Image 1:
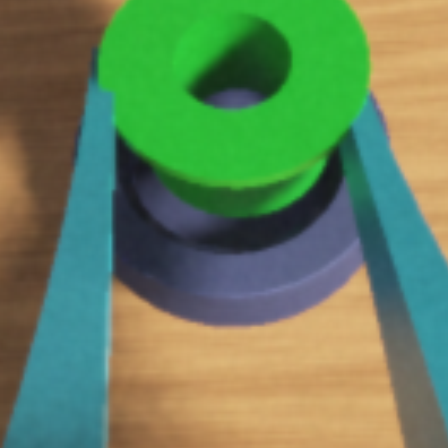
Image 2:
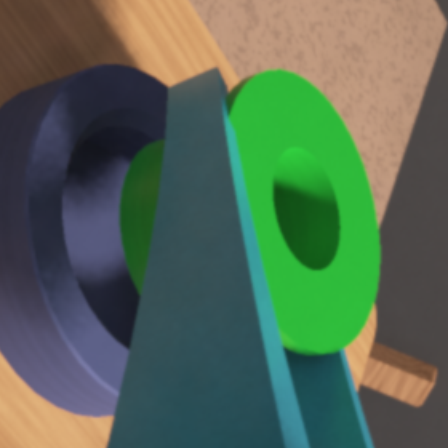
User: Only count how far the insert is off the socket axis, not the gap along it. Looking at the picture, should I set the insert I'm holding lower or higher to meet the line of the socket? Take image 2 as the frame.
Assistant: higher
